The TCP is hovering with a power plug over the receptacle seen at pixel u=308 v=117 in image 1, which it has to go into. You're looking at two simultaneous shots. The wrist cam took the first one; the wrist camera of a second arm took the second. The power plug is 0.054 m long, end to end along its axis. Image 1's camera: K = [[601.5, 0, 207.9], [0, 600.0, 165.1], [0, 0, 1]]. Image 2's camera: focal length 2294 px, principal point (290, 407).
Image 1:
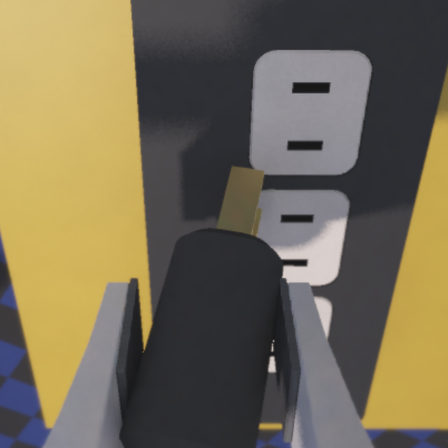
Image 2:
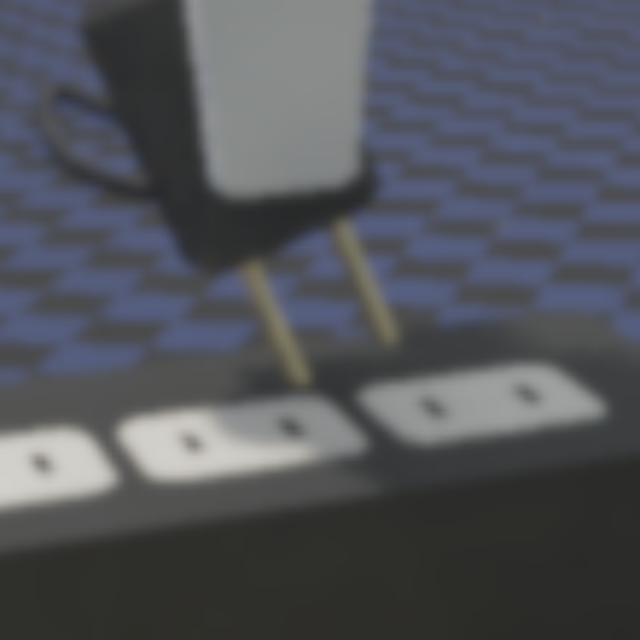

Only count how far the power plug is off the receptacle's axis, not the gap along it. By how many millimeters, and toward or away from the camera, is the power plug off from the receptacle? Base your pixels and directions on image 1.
11.5 mm away from the camera.

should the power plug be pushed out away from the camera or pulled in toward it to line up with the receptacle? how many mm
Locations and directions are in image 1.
pulled in toward the camera, 11.5 mm

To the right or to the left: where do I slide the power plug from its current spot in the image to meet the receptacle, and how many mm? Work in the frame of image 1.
To the right, 14.2 mm

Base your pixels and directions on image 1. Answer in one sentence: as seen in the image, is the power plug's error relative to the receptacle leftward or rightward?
Its error is leftward.

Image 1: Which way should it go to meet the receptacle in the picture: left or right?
Right

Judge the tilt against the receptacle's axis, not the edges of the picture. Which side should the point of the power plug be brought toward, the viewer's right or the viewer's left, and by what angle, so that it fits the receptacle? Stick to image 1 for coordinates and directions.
The viewer's left, 16°

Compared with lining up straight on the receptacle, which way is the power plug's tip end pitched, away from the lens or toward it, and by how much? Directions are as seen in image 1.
Toward the lens, 16°
